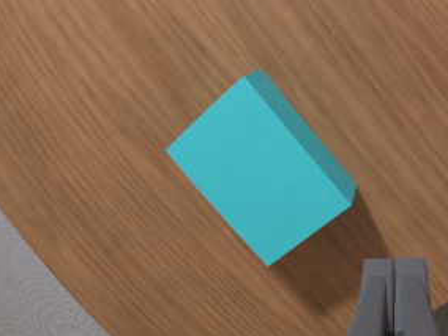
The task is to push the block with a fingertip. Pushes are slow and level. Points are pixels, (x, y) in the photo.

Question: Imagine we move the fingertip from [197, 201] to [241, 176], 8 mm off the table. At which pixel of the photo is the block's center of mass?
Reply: [262, 167]

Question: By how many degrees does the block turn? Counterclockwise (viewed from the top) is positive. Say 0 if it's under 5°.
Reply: 0
